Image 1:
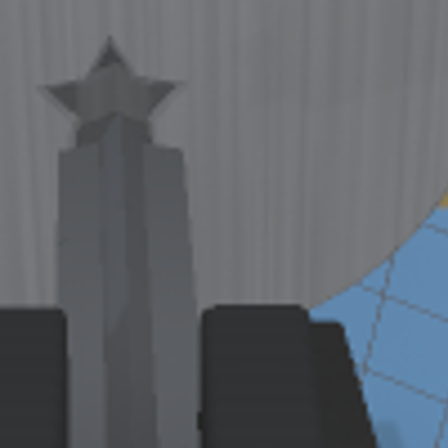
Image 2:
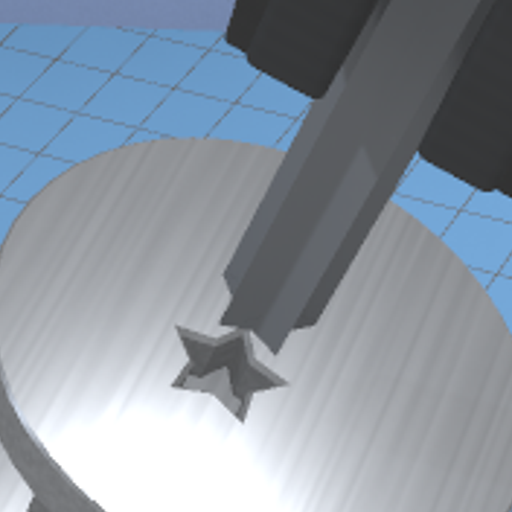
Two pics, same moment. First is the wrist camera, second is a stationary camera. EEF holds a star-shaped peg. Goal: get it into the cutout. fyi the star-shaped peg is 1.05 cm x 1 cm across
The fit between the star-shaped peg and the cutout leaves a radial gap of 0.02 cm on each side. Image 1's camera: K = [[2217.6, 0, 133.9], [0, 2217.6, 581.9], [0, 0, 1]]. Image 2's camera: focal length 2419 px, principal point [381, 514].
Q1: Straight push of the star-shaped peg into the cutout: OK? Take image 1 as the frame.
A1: No. Shift the star-shaped peg 1 mm left. Then guide it straight in.
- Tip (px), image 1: [120, 168]
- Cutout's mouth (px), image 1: [112, 109]
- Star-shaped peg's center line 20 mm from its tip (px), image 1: [125, 296]
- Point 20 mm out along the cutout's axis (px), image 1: [112, 224]
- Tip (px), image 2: [262, 311]
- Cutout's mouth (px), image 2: [225, 368]
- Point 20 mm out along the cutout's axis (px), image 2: [289, 245]
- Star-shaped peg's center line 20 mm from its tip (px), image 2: [333, 183]
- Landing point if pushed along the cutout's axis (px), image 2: [230, 373]
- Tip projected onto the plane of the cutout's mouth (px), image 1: [120, 111]
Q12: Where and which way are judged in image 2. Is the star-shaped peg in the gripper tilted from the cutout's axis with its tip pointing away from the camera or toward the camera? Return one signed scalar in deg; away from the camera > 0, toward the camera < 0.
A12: 1
